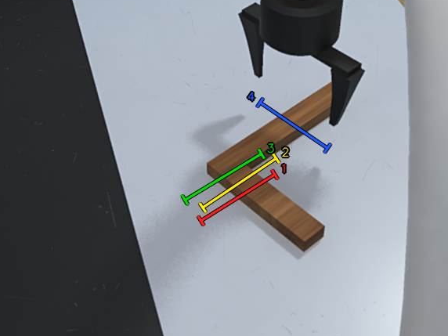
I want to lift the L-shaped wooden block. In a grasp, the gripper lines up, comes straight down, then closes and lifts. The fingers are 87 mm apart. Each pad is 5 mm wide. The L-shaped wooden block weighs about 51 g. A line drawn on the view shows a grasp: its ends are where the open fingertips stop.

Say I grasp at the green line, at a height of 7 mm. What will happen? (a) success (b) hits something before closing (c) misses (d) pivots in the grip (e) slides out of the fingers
b
